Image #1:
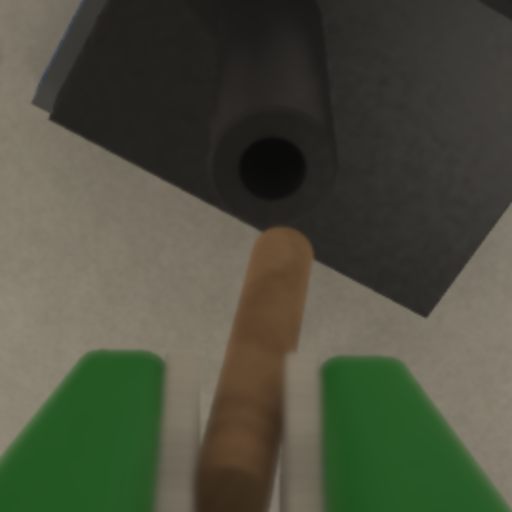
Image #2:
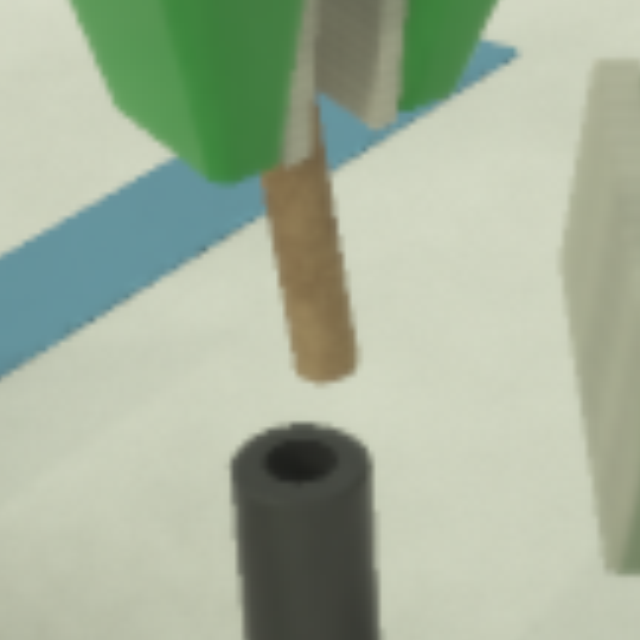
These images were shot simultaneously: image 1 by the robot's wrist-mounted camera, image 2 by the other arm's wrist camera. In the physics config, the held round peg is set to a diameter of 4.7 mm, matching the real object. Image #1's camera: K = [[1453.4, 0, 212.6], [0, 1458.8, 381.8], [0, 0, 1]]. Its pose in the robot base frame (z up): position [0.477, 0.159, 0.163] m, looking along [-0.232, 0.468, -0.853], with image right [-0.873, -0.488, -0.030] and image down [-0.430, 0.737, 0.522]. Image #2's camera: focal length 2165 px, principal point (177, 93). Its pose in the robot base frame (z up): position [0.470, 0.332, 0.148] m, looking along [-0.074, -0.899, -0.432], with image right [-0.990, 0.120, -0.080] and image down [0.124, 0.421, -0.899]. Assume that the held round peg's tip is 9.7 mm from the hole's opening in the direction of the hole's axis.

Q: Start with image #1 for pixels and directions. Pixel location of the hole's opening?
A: (272, 169)
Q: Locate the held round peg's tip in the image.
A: (282, 255)
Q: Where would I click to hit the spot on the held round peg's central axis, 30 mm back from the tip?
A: (234, 477)
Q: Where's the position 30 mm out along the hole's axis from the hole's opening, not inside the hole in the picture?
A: (274, 356)
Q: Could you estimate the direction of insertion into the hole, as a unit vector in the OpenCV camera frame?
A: [0.03, -0.52, 0.85]
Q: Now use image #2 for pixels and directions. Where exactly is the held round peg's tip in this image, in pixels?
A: (326, 363)
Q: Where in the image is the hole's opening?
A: (300, 460)
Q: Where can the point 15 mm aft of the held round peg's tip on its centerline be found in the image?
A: (297, 189)
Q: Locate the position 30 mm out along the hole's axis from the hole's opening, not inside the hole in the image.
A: (275, 103)
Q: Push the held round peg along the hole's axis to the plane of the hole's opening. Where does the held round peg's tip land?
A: (333, 473)
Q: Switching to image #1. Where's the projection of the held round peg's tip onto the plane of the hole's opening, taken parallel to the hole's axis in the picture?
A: (281, 202)
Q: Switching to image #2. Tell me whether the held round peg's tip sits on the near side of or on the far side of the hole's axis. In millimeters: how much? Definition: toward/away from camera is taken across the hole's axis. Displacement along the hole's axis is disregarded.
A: Near side, 1.8 mm
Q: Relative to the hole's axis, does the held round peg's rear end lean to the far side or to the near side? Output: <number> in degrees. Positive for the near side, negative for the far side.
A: +3
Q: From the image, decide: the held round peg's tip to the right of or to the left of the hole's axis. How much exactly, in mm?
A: Right, 2.4 mm
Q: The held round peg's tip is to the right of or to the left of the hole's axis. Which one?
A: Right
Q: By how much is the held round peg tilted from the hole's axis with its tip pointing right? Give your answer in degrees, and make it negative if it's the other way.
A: +5
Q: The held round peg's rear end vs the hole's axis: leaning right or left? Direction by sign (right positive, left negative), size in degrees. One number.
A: -5
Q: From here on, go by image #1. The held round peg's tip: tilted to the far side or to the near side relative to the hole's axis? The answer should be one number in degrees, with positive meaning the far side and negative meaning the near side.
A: +1
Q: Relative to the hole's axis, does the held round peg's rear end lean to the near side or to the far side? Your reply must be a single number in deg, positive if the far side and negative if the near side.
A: -1
